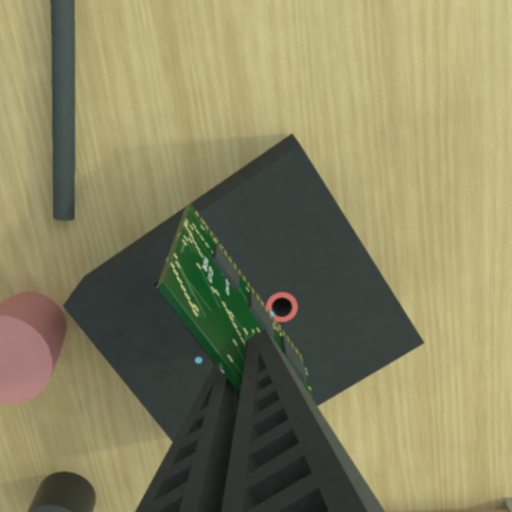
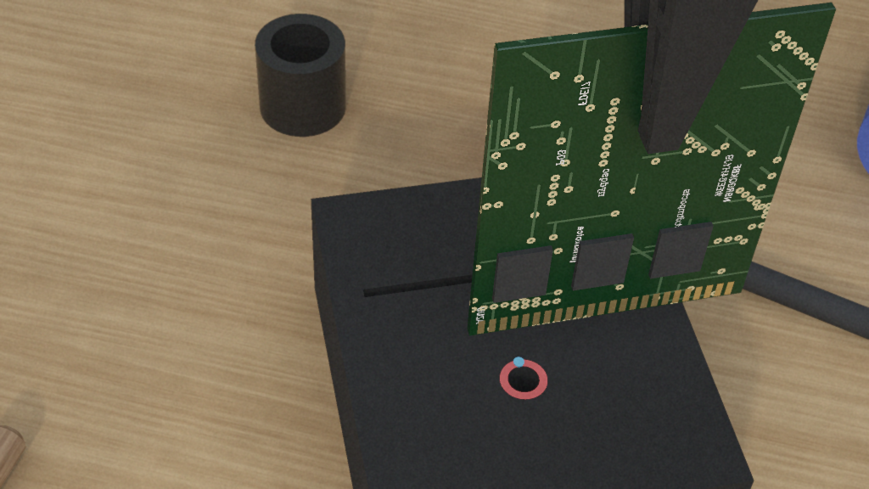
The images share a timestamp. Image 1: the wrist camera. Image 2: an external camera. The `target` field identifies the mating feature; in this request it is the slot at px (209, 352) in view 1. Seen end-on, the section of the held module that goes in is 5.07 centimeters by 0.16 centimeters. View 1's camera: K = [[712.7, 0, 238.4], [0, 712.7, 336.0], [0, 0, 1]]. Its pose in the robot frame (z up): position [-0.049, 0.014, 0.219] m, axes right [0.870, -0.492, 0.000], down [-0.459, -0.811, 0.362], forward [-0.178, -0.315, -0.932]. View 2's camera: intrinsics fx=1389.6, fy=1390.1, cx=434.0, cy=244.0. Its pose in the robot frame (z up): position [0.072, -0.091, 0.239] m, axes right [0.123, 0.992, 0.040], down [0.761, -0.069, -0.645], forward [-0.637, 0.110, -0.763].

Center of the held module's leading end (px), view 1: (247, 285)
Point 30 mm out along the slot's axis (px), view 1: (204, 399)
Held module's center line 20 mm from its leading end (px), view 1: (248, 311)
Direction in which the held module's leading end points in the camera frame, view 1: [0.00, -0.36, 0.93]
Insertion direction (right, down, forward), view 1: [0.00, -0.36, 0.93]
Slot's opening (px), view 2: (492, 275)
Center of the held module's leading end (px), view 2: (606, 311)
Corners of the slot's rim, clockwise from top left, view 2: (364, 289), (615, 255), (618, 262), (365, 297)
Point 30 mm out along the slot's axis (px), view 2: (504, 170)
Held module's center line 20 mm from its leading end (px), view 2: (622, 238)
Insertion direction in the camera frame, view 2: [-0.04, 0.65, 0.76]
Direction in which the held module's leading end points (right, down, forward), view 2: [-0.04, 0.65, 0.76]
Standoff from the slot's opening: 14.5 mm
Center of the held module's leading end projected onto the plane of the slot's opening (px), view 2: (595, 358)
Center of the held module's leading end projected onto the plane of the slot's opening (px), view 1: (246, 270)

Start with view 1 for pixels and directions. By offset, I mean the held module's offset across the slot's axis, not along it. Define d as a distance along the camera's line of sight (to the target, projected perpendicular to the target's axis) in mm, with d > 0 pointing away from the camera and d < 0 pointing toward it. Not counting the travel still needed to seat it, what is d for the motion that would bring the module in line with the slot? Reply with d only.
25.1

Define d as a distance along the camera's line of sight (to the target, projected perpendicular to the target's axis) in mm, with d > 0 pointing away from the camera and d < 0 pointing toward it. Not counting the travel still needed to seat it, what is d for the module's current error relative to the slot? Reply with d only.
-25.1

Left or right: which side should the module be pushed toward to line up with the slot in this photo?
left

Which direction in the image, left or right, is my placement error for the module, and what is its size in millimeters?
Right, 9.5 mm

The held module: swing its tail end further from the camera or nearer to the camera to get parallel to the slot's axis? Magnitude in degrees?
0°

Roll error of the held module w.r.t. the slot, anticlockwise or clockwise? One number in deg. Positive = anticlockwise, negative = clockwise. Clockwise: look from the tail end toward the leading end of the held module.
1

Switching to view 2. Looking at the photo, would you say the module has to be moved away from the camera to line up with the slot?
Yes

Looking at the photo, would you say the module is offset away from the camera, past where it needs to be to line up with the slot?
No
